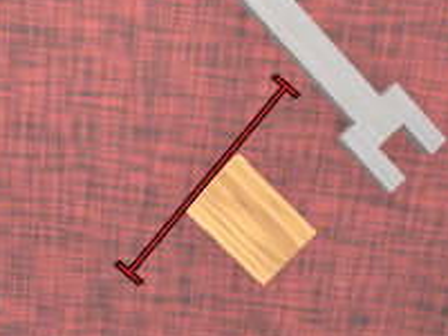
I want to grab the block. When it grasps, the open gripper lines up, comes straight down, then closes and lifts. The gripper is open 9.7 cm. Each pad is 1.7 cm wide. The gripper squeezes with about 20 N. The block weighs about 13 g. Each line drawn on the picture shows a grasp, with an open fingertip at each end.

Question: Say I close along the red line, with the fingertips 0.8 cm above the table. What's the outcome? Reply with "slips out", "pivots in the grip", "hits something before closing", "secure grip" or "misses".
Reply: secure grip
